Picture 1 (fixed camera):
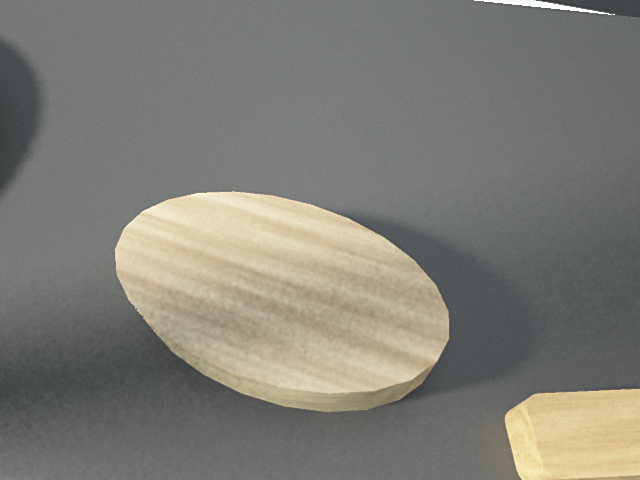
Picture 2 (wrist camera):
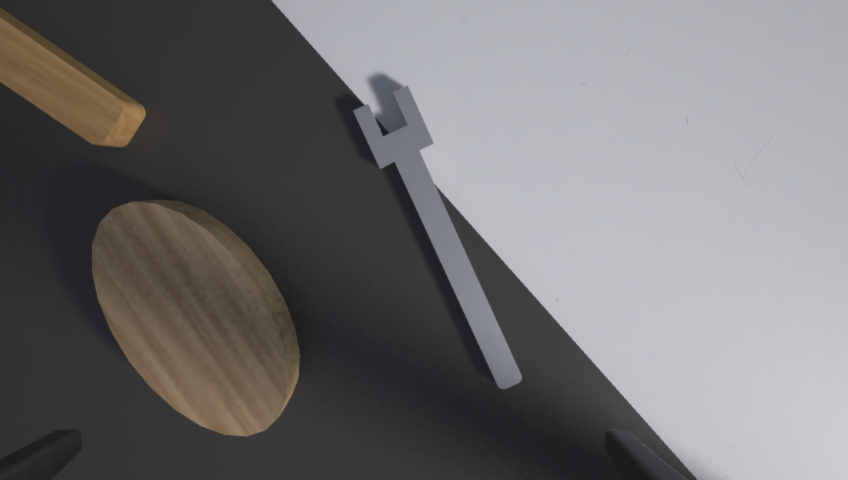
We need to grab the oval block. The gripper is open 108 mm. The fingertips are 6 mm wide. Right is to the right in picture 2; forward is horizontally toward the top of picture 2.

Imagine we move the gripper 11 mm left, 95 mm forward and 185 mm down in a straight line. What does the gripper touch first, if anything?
The table
